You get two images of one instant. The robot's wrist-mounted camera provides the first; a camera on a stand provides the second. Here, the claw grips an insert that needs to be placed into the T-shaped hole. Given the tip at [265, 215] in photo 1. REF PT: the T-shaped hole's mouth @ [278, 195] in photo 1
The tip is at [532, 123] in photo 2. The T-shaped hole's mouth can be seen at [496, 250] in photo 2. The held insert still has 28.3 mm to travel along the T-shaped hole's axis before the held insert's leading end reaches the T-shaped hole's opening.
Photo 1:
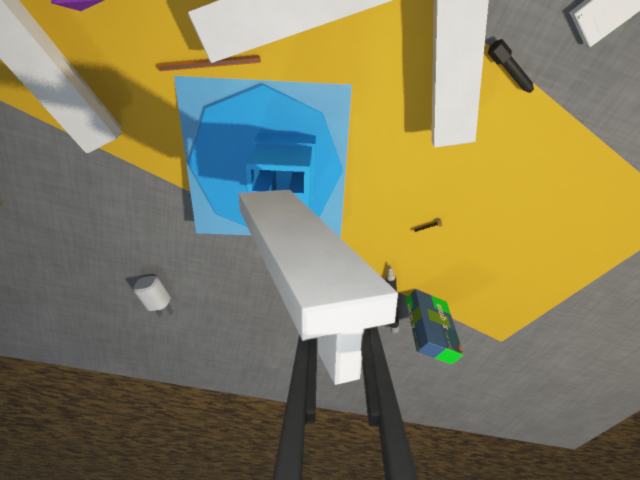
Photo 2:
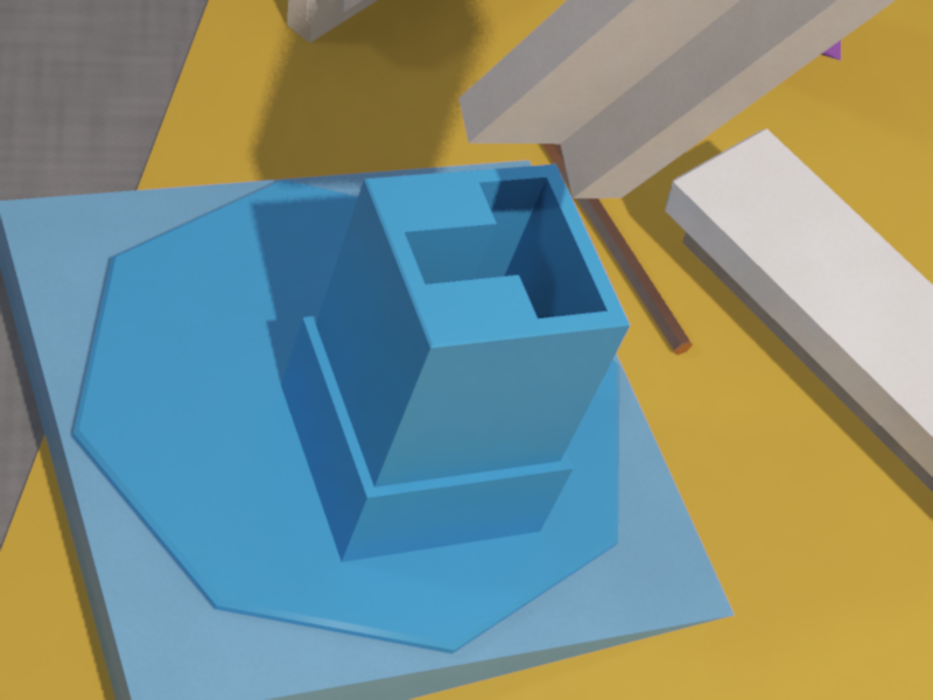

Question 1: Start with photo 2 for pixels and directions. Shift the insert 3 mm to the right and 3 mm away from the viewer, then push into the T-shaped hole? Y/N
No. That move goes the wrong way. Swing the insert's tail end 17 deg to the left and 11 deg away from the viewer, pivoting on its tip. Shift the insert 3 mm to the right and 3 mm toward the viewer. Then push it straight in.
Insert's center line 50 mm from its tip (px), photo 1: [287, 249]
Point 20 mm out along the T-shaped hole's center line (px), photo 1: [274, 208]
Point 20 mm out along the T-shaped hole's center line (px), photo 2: [528, 174]
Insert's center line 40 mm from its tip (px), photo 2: [661, 16]
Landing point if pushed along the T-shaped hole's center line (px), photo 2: [487, 233]
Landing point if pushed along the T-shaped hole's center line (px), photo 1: [271, 195]
